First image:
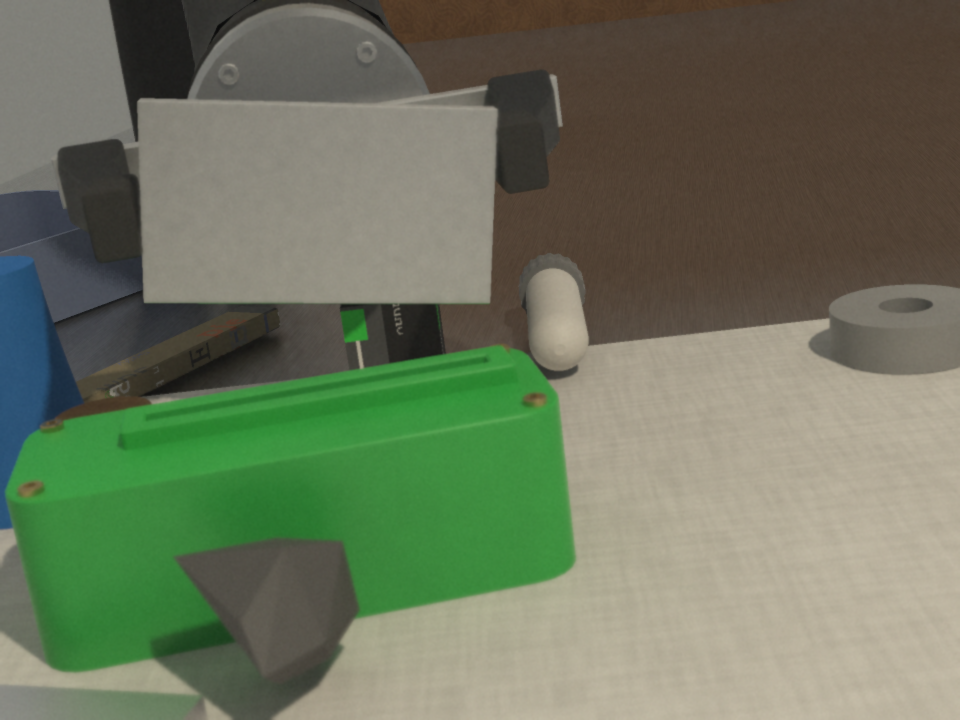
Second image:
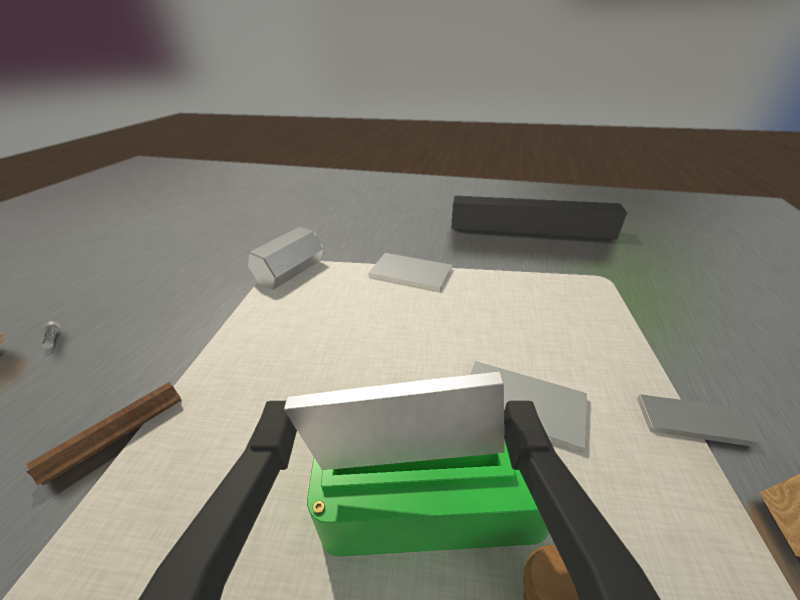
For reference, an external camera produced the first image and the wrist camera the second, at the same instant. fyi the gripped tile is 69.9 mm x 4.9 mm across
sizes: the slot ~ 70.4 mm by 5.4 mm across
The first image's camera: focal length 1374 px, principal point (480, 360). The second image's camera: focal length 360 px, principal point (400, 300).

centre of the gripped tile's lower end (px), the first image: (319, 300)
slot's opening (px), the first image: (319, 386)
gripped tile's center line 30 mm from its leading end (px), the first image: (320, 154)
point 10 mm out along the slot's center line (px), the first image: (311, 339)
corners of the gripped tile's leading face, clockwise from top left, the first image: (146, 297), (486, 298), (489, 304), (143, 303)
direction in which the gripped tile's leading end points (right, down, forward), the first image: [-0.04, 0.96, 0.28]
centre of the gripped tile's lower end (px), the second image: (410, 455)
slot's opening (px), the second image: (417, 463)
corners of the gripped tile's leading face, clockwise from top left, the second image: (324, 458), (501, 440), (504, 453), (322, 470)
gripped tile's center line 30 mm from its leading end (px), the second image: (396, 409)
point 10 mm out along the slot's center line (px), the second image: (417, 450)
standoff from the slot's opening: 16.3 mm
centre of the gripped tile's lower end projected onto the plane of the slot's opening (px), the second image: (410, 477)
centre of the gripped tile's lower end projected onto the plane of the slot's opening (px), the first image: (331, 375)
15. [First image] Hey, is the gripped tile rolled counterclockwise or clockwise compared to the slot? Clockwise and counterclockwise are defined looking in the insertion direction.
clockwise
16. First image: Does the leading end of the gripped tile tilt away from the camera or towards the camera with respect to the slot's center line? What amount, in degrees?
towards, 0.4°
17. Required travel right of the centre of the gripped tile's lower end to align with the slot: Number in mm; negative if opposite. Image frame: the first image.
-2.8
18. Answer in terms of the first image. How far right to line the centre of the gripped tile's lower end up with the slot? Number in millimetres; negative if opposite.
-2.8
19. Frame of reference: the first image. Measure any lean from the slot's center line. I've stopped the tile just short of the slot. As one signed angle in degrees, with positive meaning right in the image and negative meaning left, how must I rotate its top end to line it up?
-9.1°
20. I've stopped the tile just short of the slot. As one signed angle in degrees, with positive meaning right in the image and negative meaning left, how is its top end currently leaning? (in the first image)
9.1°
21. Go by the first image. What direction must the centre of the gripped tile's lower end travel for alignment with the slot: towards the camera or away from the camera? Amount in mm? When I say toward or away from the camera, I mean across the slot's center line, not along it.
towards, 5.7 mm
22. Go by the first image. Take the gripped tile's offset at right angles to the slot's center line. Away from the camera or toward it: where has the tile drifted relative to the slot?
Away from it
